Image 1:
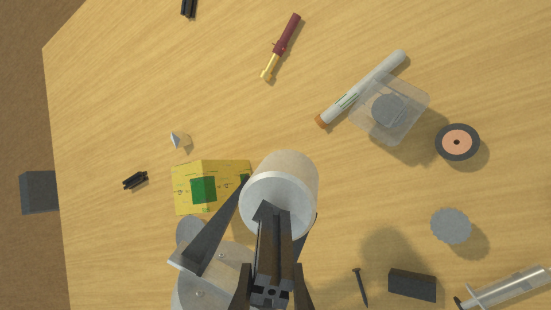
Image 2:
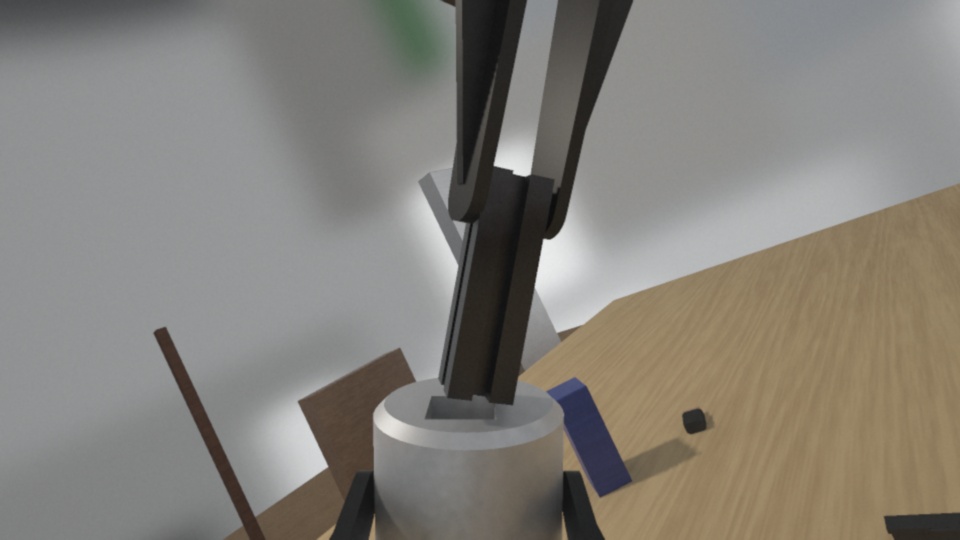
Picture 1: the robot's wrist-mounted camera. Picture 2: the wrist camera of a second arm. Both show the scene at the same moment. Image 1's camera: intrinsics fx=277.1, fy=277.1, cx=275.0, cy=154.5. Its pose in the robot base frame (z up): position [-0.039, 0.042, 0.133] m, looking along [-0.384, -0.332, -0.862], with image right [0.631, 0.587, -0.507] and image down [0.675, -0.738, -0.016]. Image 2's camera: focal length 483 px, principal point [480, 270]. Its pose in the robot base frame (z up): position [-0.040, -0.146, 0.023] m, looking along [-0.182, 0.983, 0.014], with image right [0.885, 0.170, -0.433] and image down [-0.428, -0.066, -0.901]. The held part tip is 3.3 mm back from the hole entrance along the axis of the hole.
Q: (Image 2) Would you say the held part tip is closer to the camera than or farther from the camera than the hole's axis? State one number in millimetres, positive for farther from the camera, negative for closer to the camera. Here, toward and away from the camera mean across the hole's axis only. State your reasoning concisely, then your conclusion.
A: Image 2: leading end at [473, 391], hole at [461, 406]
Image 1: leading end at [273, 219], hole at [269, 216]
Let g be the gap along the axis, d the offset away from image 2's camera, and s the offset to the right in image 2
s ≈ 2.8 mm
In image 2 it looks 3.5 mm out along the axis: 0.94 g + 0.34 d = 3.5
In image 1 it looks 0.9 mm out along the axis: 0.52 g - 0.85 d + 0.08 s = 0.9
Solving: g = 3.3 mm, d = 1.2 mm
Answer: 1.2
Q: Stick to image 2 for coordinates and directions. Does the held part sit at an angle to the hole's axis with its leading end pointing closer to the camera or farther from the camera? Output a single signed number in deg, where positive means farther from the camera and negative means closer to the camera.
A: -2
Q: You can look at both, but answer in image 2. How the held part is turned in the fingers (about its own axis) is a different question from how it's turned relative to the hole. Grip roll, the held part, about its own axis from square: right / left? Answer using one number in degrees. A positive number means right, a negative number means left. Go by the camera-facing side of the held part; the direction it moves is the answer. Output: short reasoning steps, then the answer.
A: Across its leading end, its midline runs from [442, 387] to [504, 394]
Square in the fingers, that would run from [444, 390] to [501, 391]
So it's rolled about 15° left
Answer: -15
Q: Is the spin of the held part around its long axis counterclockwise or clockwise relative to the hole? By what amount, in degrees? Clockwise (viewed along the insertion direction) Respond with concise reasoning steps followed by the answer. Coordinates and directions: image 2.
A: Across its leading end, its midline runs from [442, 387] to [504, 394]
Matched to the hole, that would run from [441, 385] to [505, 396]
So it's rolled about 12° counterclockwise
Answer: counterclockwise, 12°
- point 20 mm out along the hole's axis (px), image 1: [261, 235]
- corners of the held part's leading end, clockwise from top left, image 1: [263, 205], [289, 211], [282, 233], [257, 228]
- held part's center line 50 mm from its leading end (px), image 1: [271, 291]
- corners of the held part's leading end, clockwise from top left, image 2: [438, 378], [496, 385], [513, 405], [446, 398]
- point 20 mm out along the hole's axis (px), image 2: [461, 320]
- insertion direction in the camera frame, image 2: [0.00, 1.00, 0.07]
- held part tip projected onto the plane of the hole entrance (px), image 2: [473, 404]
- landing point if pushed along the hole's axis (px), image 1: [274, 216]
